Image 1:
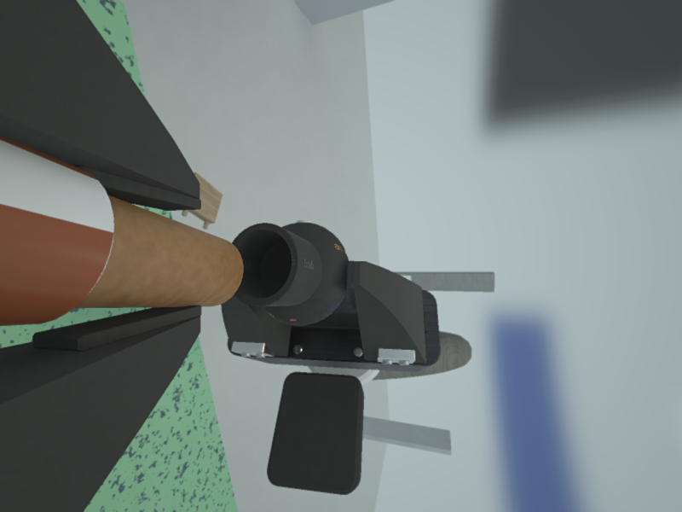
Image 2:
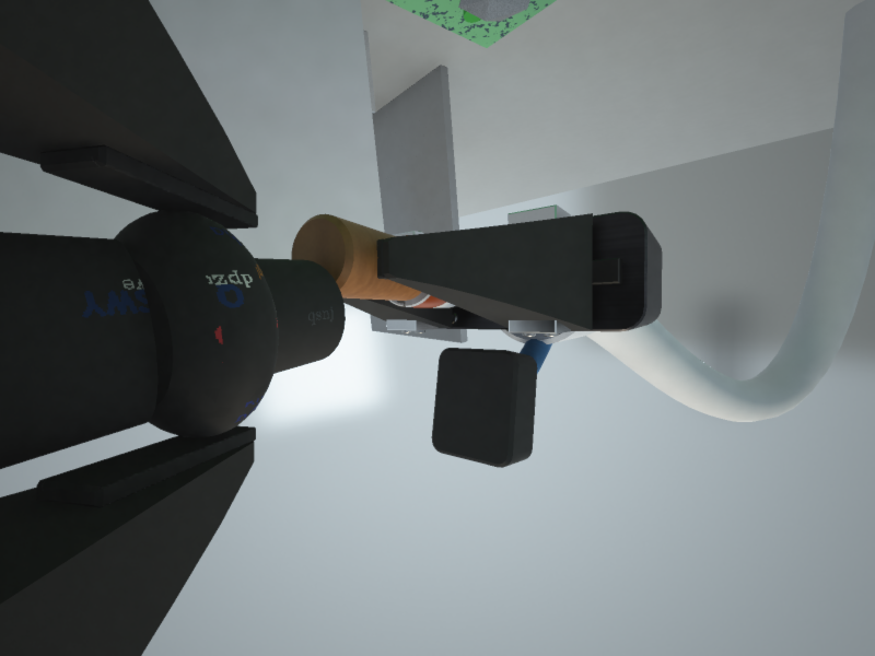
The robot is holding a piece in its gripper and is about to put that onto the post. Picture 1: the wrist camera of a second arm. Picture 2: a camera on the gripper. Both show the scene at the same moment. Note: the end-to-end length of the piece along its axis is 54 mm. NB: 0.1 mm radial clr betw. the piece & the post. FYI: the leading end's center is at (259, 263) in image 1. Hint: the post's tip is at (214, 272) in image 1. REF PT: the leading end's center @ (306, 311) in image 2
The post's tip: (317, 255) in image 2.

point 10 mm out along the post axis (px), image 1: (234, 275)
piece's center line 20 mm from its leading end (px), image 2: (223, 322)
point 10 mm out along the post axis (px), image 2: (281, 248)
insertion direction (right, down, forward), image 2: [0.44, -0.04, 0.89]
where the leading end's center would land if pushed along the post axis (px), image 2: (310, 311)
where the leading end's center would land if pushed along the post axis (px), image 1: (257, 263)
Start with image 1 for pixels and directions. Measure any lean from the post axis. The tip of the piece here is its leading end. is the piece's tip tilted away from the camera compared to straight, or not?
yes
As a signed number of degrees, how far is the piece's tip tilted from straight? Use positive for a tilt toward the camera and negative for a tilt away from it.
-5.0°
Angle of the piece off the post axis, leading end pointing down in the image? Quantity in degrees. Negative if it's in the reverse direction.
1.9
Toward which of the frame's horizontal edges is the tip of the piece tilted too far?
Toward the bottom edge
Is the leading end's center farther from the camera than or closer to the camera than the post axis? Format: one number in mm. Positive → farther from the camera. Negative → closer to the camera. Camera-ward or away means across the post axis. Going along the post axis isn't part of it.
-12
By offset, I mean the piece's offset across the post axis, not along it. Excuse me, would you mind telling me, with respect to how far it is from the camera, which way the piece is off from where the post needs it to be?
Too near the camera
